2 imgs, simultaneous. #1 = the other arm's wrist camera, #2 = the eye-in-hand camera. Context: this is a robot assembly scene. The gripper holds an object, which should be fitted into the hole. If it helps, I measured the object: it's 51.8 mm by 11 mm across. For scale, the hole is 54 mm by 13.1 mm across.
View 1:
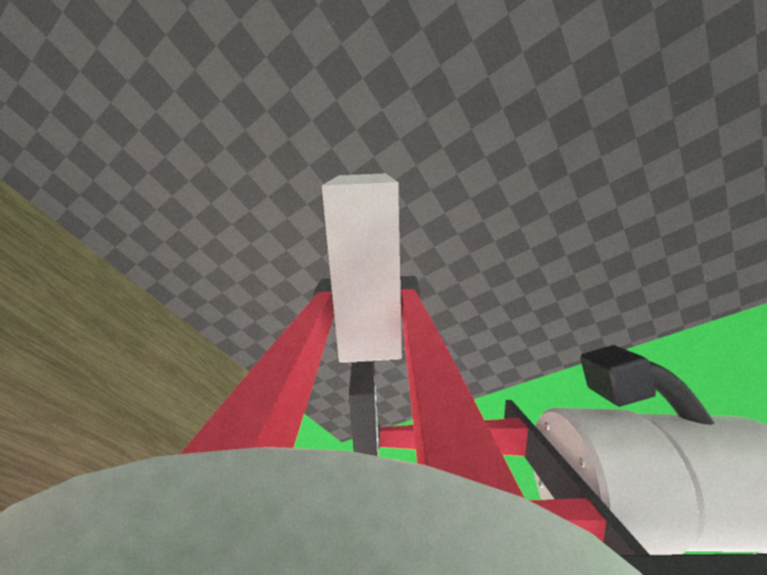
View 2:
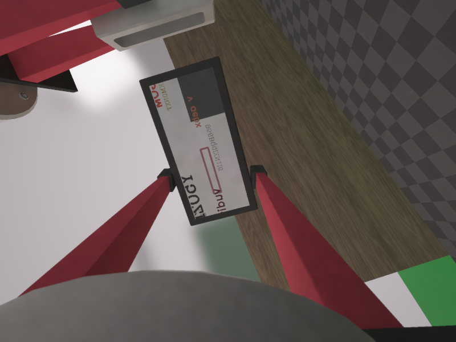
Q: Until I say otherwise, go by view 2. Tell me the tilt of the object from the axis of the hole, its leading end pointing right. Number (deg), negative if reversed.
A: 0

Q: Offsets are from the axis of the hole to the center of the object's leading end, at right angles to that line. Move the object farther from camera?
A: No

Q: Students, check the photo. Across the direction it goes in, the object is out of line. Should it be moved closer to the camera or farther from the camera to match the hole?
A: Closer

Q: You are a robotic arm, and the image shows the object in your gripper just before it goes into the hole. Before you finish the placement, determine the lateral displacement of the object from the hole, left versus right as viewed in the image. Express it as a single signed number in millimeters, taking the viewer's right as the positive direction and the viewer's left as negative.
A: +4.0 mm

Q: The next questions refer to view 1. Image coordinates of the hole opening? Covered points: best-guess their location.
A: (367, 321)

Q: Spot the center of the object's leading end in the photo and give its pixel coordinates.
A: (362, 359)

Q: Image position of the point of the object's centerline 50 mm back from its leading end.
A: (367, 437)

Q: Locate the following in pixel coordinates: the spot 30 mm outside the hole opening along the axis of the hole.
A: (370, 376)

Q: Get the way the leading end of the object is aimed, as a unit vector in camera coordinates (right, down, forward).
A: [-0.03, -0.94, -0.35]

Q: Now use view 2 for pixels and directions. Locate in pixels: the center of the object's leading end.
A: (179, 70)

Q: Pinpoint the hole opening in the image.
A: (160, 30)

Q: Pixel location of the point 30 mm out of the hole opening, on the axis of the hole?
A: (177, 83)

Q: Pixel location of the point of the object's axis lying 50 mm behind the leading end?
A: (203, 146)

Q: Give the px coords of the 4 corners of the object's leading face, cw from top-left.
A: (138, 80), (218, 55), (219, 60), (145, 82)

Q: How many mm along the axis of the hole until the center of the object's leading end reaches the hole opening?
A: 22.2 mm

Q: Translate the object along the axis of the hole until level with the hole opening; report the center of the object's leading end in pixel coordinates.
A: (168, 31)

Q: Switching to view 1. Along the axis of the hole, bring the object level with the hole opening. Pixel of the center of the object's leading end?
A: (360, 318)
